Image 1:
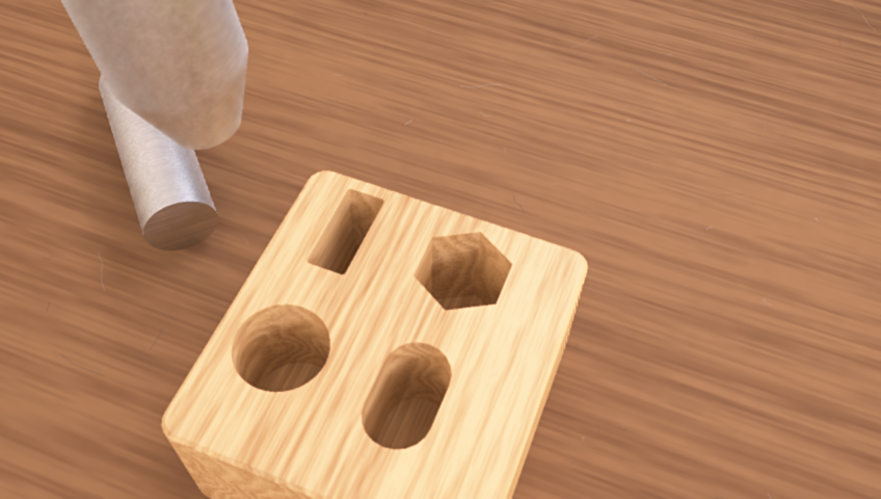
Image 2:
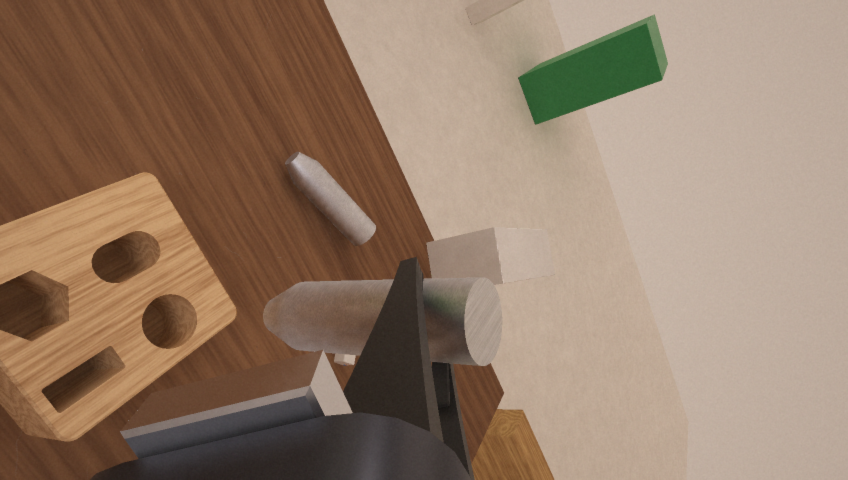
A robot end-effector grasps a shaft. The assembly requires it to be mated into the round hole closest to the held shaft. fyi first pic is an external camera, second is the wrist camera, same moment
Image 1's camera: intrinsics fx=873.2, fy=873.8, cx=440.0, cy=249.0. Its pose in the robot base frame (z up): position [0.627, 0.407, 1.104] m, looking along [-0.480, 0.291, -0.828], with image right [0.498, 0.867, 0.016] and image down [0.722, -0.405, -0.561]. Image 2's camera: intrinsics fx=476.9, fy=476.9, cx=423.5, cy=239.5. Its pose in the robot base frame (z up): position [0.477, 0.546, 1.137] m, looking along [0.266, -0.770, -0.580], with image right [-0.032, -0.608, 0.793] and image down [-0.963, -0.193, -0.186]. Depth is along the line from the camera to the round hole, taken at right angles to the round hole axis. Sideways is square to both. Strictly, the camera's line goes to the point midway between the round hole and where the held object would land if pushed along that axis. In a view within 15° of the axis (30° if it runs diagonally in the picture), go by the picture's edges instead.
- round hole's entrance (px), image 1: (281, 346)
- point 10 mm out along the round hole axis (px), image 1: (276, 329)
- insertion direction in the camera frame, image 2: [-0.79, 0.19, 0.58]
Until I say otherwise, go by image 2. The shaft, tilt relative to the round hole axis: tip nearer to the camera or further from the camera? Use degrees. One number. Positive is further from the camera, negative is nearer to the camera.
-4
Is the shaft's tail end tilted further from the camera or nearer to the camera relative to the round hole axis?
further
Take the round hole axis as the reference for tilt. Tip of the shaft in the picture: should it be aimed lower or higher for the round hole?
lower
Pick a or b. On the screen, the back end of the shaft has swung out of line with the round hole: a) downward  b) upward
a
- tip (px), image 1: (206, 123)
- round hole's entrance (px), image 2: (170, 321)
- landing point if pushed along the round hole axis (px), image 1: (270, 334)
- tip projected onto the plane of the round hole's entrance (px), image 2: (171, 331)
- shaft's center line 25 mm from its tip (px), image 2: (322, 316)
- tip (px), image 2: (277, 314)
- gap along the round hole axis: 88 mm
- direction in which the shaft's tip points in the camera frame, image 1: [0.11, 0.60, 0.79]
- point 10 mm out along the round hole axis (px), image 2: (180, 319)
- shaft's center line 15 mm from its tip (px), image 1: (180, 66)
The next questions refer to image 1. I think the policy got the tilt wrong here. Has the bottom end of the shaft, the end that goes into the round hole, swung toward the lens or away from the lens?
toward
